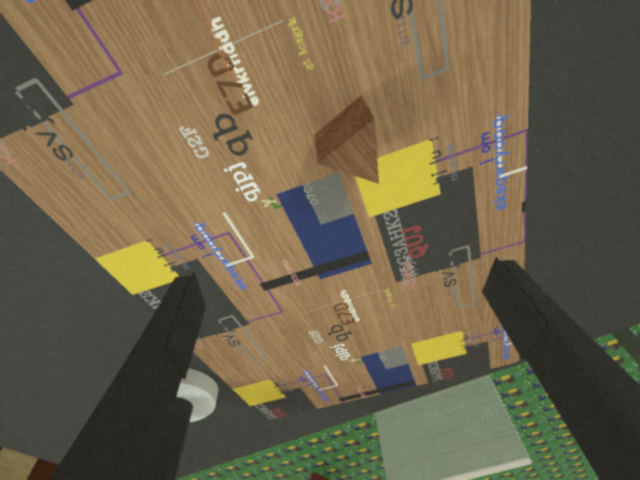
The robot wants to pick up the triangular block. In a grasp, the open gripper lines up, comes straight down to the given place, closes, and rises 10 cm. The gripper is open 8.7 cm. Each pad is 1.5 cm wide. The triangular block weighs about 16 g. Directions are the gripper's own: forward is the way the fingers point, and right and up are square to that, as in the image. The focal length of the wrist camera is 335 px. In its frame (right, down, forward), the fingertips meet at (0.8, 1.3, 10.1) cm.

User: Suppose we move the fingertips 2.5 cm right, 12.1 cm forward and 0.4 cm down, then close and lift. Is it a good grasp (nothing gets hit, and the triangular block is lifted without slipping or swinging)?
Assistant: Yes
